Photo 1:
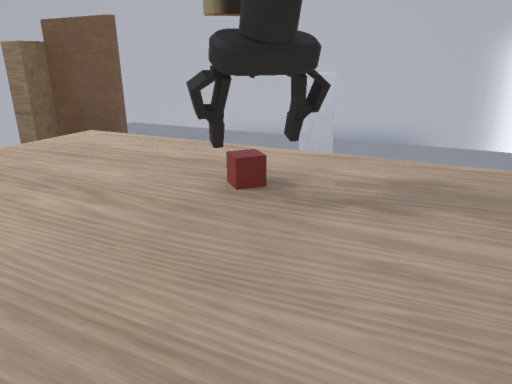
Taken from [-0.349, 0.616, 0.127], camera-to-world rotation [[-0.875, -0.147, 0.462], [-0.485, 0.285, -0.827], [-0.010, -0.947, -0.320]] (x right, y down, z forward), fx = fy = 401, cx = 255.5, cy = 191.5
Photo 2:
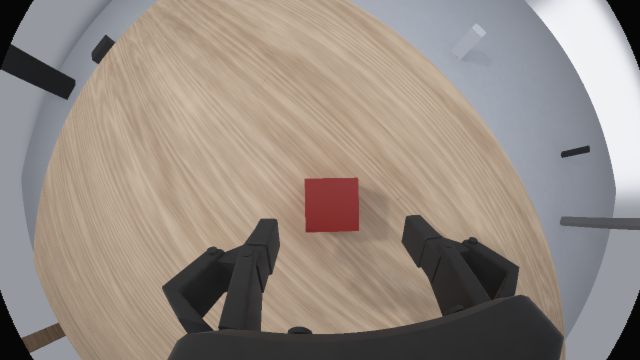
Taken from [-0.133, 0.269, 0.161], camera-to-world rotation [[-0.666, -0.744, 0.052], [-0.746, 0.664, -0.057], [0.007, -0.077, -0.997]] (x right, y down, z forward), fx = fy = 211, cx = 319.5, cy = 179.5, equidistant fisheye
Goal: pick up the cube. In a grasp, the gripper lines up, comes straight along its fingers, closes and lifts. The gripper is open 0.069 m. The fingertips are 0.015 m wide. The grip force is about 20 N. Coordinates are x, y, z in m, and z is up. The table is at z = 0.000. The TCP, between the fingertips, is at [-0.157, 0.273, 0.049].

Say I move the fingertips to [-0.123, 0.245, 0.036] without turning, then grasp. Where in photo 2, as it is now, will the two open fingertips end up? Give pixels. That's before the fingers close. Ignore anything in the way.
[280, 156] and [391, 155]

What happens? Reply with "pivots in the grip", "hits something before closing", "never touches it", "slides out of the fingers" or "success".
never touches it

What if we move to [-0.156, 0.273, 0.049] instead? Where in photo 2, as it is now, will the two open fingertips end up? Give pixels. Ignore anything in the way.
[278, 232] and [402, 228]
